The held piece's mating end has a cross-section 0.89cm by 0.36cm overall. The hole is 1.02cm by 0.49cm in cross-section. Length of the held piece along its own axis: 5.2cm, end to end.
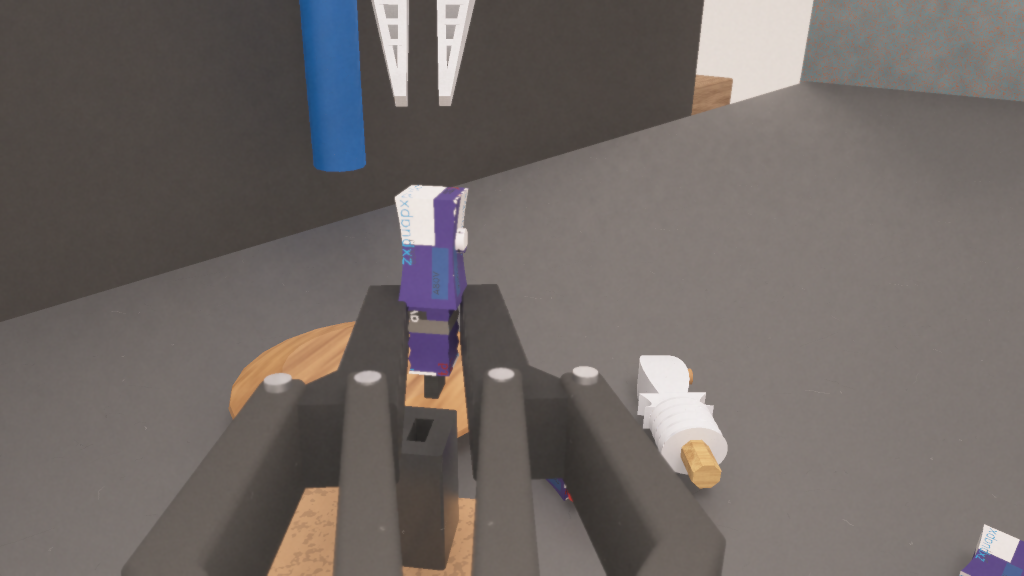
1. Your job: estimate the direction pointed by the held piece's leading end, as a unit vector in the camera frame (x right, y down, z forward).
[-0.02, 0.95, 0.32]

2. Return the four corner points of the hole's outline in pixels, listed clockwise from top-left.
(416,418), (433,419), (424,441), (406,440)

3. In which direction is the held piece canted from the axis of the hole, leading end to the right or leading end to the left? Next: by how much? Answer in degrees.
1 degree left

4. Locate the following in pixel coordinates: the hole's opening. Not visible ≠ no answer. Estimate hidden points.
(420,429)

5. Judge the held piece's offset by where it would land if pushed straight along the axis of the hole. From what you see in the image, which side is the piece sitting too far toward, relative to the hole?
The right

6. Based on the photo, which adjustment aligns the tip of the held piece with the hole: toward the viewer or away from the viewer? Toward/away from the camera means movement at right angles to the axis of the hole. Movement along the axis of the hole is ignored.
away

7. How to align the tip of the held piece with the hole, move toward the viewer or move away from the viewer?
away

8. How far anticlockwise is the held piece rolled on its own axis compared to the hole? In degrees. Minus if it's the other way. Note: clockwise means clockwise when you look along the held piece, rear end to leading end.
0

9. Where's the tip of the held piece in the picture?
(435,391)

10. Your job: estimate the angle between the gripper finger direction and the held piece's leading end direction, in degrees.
90

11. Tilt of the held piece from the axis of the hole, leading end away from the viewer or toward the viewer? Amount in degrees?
5 degrees toward

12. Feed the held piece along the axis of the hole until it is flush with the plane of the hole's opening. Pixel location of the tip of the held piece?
(436,431)

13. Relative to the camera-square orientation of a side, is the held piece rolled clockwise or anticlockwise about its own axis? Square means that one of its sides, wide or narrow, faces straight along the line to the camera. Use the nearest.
clockwise

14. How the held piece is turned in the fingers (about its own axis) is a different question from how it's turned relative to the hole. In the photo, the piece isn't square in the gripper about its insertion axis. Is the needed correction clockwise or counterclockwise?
Counterclockwise

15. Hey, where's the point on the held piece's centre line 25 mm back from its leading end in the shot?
(434,299)
